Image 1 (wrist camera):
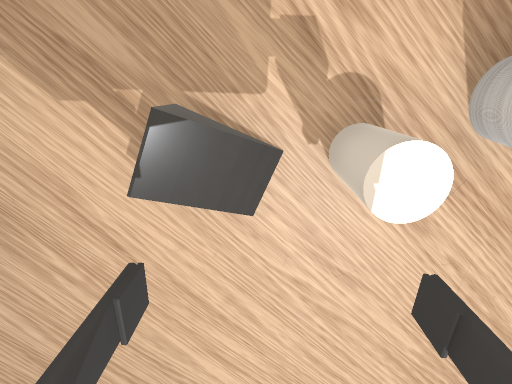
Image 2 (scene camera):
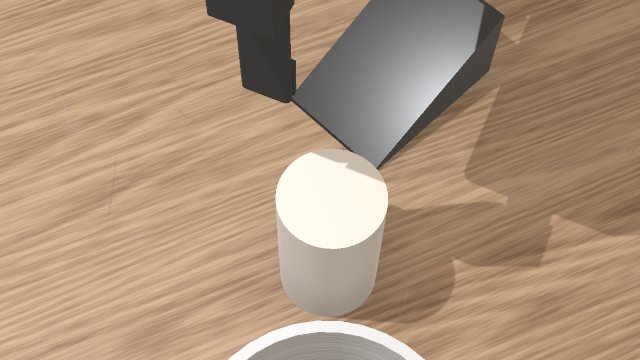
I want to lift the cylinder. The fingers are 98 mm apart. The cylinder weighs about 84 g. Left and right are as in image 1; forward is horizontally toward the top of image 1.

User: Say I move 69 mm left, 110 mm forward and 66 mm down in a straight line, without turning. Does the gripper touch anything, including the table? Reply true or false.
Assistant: false
